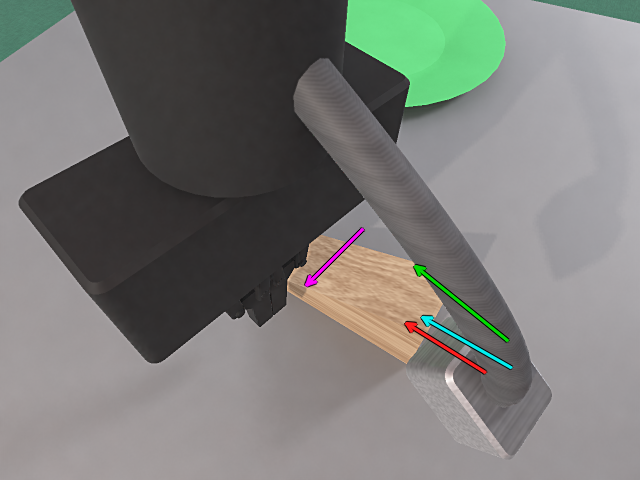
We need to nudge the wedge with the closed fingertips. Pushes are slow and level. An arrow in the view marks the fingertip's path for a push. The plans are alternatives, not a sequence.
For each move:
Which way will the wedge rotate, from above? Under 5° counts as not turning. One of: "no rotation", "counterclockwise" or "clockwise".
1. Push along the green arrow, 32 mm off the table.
counterclockwise
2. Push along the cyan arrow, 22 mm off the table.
no rotation
